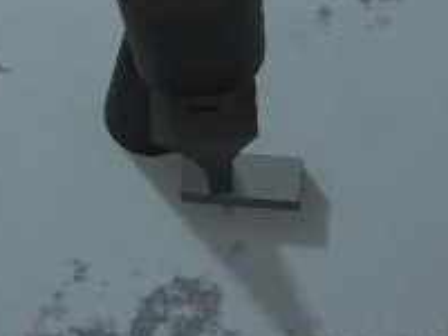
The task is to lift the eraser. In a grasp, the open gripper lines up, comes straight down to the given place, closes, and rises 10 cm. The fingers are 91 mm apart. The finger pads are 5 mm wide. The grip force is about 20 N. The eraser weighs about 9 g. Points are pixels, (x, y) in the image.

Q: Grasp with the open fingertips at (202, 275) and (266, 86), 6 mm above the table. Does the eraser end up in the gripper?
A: Yes
